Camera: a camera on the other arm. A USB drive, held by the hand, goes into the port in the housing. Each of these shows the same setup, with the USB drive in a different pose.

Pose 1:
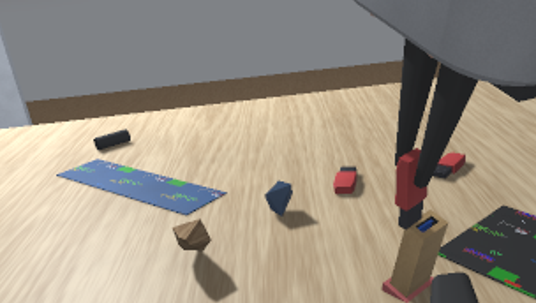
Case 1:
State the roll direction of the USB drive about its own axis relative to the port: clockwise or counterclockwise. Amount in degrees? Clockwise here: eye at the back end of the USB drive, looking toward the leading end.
0°
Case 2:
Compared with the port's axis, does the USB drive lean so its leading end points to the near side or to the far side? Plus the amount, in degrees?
Near side, 1°
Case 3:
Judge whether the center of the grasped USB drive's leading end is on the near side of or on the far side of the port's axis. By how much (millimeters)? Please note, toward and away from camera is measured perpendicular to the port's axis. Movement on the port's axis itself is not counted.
Near side, 3.3 mm
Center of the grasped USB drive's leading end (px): (410, 222)
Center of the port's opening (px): (427, 224)
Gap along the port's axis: 0.9 mm

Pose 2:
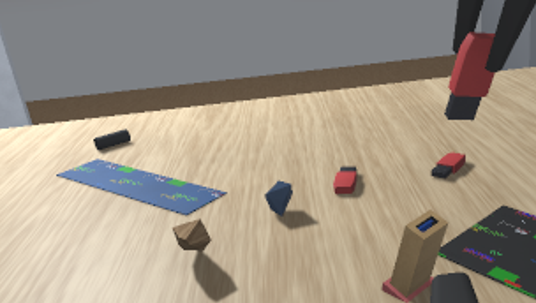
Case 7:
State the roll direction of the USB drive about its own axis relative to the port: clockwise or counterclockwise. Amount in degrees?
Clockwise, 31°
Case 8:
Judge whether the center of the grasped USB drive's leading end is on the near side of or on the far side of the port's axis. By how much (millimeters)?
Far side, 2.2 mm
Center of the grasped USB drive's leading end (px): (459, 117)
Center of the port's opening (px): (427, 224)
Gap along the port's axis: 58.0 mm

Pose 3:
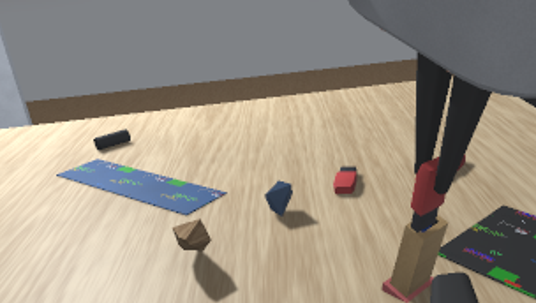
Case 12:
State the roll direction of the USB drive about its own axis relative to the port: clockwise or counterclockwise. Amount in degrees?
Clockwise, 7°
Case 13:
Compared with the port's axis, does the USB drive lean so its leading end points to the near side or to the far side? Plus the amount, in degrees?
Far side, 3°
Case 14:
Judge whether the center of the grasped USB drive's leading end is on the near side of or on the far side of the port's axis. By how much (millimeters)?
Near side, 3.1 mm
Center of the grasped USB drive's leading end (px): (422, 225)
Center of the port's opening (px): (427, 224)
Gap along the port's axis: 1.3 mm

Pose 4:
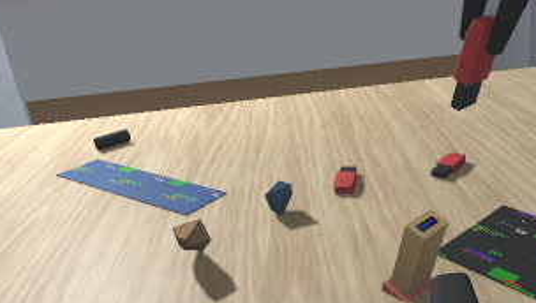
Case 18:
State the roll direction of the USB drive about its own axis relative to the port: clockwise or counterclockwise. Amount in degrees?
0°
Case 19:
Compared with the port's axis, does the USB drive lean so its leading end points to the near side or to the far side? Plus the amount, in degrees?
0°
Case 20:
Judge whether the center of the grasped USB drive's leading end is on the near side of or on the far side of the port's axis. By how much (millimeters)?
0.0 mm
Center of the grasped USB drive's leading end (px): (463, 105)
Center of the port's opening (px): (427, 224)
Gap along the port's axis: 65.1 mm

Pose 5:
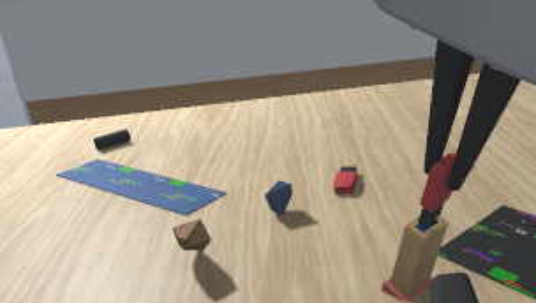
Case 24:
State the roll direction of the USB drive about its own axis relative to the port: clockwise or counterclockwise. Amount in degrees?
Counterclockwise, 2°
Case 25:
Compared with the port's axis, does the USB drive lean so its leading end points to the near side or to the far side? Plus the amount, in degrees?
Far side, 6°
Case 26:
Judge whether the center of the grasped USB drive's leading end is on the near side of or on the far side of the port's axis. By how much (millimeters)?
Far side, 1.9 mm
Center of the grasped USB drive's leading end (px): (429, 218)
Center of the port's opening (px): (427, 224)
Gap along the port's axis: 1.8 mm

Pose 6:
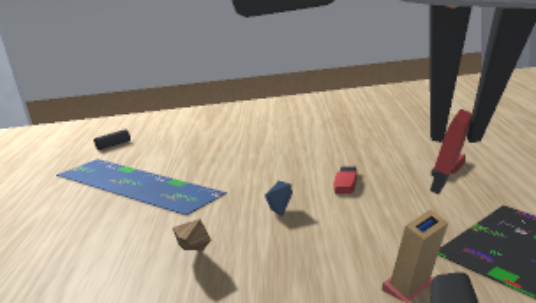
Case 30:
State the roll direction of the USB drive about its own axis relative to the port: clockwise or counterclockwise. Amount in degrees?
Counterclockwise, 20°
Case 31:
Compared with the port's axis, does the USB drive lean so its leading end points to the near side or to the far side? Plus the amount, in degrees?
Near side, 1°
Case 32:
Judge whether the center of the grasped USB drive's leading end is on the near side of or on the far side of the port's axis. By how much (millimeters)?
Near side, 1.9 mm
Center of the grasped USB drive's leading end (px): (438, 186)
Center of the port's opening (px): (427, 224)
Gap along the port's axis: 24.3 mm

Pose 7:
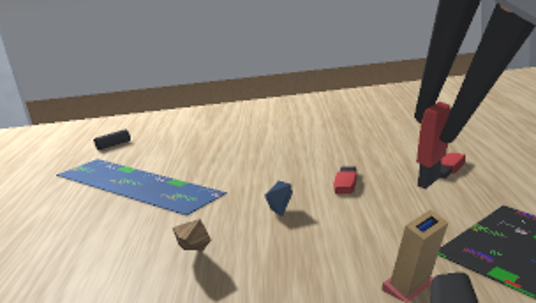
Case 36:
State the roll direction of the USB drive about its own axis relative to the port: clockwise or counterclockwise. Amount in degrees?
Counterclockwise, 8°
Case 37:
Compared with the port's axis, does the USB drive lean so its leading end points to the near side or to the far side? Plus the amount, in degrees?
Near side, 4°
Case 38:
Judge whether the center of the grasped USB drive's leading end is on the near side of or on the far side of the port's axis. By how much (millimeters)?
Near side, 1.6 mm
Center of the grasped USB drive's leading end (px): (428, 182)
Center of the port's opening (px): (427, 224)
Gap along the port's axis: 24.5 mm

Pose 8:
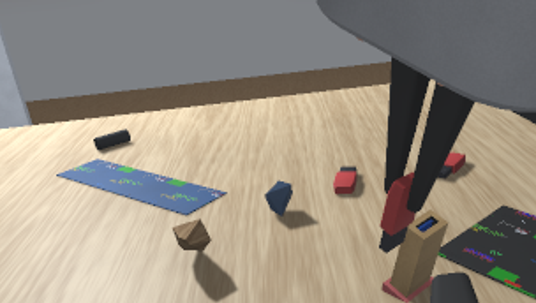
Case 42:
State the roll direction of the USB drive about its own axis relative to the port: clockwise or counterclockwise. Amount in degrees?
0°
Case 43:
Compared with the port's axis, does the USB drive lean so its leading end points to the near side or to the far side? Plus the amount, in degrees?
0°
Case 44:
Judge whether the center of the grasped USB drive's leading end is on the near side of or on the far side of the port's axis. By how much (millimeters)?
Near side, 20.3 mm
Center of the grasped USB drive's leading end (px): (391, 244)
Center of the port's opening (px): (427, 224)
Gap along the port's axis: 0.2 mm
